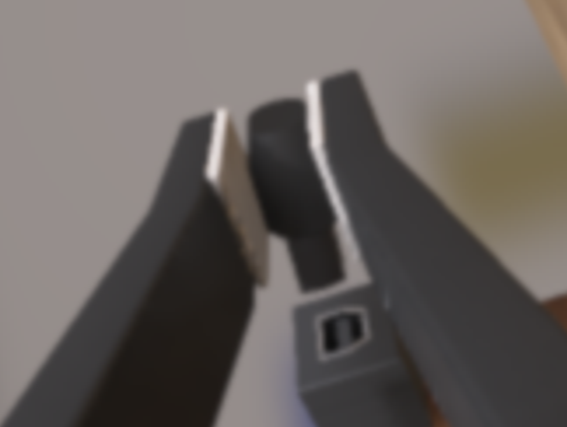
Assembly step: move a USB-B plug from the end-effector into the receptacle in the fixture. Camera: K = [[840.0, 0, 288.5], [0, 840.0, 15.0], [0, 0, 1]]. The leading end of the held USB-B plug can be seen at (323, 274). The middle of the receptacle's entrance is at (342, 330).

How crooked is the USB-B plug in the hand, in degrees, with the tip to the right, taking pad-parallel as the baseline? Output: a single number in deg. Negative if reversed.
-4
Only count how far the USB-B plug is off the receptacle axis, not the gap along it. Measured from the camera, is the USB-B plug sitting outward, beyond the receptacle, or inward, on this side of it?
Inward
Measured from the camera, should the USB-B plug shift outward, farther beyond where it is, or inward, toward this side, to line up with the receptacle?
Outward
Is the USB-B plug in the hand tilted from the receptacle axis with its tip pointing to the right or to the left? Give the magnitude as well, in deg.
left, 8 deg
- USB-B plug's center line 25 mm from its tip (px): (284, 139)
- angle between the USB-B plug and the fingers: 92 deg
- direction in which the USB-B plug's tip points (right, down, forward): [0.25, 0.91, 0.33]
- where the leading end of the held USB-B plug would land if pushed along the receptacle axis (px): (352, 334)
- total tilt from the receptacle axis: 9 deg
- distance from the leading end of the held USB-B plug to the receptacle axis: 2.3 mm
